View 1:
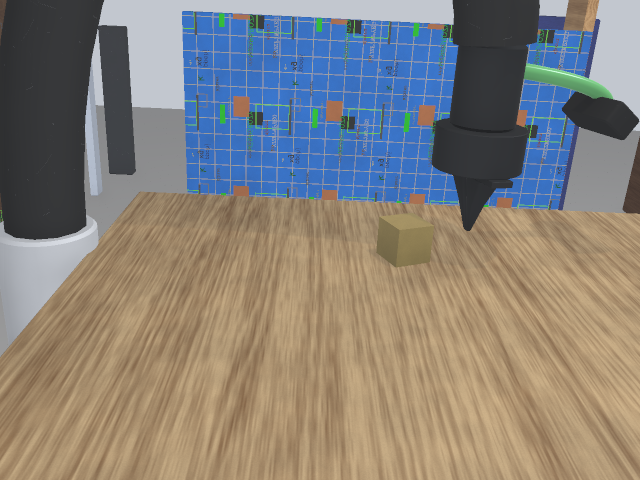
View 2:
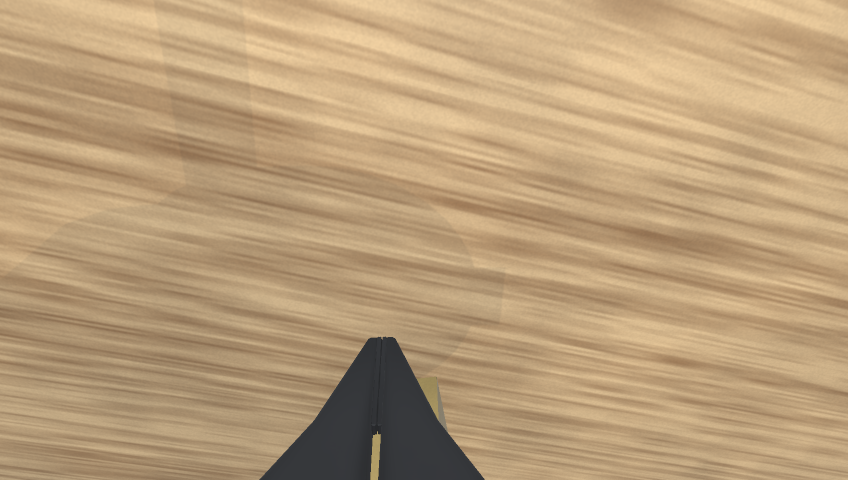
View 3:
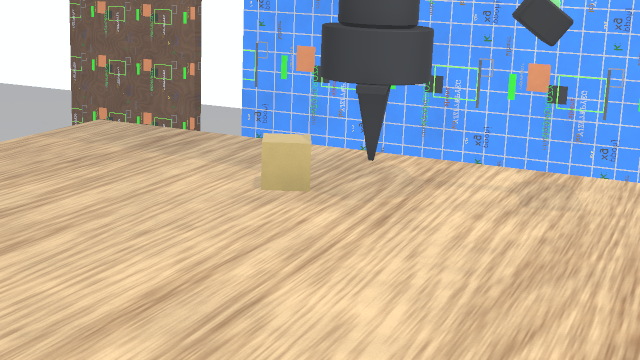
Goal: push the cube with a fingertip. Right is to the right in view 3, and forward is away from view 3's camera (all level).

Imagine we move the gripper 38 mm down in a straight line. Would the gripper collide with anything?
Yes.
